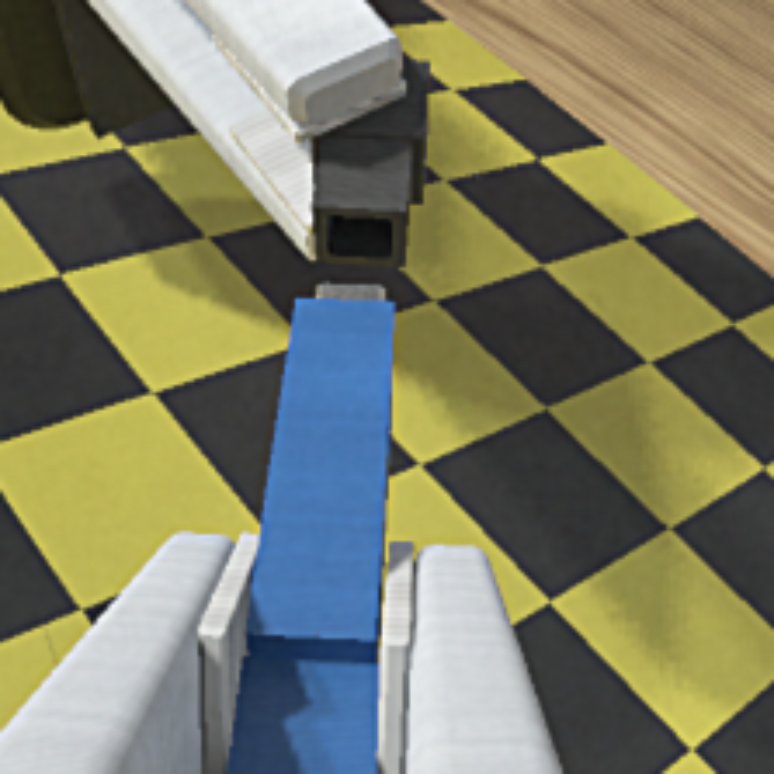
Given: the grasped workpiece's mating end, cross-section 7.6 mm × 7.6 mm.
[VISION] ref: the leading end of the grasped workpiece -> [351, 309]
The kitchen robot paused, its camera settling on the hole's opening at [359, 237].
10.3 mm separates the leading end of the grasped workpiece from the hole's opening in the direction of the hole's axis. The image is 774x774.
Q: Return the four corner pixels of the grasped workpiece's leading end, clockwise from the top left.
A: [317, 281], [384, 284], [383, 336], [318, 334]
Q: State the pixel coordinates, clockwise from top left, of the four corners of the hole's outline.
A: [324, 215], [392, 218], [392, 259], [327, 255]
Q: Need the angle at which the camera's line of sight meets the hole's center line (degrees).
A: 53
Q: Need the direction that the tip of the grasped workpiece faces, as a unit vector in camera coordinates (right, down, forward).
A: [0.02, -0.64, 0.77]
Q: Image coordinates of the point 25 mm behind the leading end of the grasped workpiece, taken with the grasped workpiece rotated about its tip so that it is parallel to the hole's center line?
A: [329, 508]
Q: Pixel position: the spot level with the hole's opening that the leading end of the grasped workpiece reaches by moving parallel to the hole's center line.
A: [359, 238]
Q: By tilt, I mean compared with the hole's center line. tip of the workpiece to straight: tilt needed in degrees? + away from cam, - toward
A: -18°
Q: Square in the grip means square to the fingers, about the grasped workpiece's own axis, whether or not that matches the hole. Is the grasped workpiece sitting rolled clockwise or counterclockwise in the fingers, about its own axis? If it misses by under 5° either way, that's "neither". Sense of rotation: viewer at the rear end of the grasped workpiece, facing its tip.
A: neither
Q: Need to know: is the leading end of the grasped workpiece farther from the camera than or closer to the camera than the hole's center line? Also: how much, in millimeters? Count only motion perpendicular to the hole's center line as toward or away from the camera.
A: 0.1 mm farther
